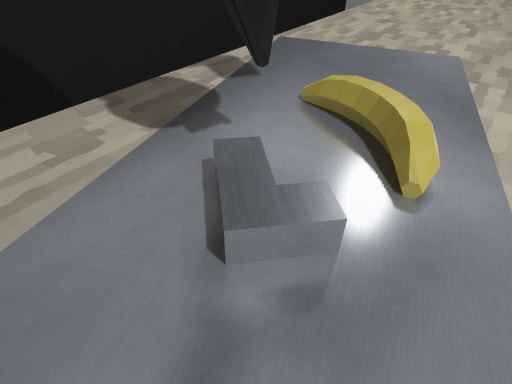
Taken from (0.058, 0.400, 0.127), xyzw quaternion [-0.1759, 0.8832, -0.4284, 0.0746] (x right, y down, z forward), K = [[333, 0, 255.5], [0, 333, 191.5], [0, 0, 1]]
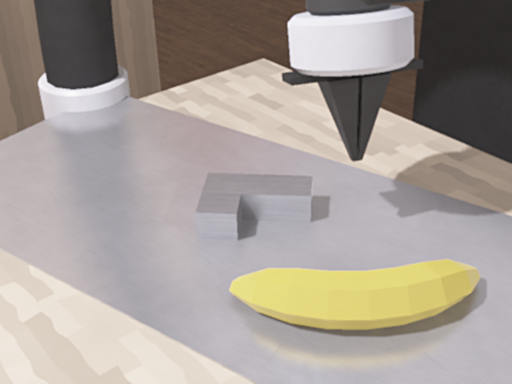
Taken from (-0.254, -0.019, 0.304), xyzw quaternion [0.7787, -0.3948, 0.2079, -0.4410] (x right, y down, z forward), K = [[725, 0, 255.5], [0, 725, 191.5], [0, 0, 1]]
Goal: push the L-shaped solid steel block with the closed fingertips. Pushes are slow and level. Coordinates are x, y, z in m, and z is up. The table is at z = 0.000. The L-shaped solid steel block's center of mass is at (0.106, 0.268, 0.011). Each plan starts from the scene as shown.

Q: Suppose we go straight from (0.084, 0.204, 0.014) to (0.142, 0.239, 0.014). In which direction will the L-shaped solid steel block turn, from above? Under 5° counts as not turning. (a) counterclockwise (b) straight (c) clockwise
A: a

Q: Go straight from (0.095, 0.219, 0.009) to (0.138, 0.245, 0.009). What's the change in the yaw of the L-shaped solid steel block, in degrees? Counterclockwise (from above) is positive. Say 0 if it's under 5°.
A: 34

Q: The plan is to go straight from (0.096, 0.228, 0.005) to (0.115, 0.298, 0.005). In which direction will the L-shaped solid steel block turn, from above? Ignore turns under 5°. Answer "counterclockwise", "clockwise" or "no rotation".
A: counterclockwise

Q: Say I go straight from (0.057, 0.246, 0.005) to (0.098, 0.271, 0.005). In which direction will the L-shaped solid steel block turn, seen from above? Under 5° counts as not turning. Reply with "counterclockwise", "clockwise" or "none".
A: clockwise

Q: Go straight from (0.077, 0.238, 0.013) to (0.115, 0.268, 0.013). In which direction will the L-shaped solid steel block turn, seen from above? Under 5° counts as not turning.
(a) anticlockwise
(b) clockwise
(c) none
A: a

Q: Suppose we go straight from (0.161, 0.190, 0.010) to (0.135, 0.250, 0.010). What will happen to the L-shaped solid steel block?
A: It slides, and turns counterclockwise by about 15° (seen from above).

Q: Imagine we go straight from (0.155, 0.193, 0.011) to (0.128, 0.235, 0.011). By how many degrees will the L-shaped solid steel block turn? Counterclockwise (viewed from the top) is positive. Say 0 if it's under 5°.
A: 0

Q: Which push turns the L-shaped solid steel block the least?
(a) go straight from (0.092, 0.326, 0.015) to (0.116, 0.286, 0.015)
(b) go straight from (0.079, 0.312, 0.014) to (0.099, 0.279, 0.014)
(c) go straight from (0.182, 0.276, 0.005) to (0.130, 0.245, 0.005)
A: (b)

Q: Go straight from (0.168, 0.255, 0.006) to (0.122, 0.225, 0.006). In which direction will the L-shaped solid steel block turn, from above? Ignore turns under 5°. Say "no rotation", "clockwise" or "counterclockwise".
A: clockwise

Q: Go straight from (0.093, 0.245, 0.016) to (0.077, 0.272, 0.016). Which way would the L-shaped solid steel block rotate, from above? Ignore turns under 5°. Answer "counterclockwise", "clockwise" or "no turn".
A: clockwise
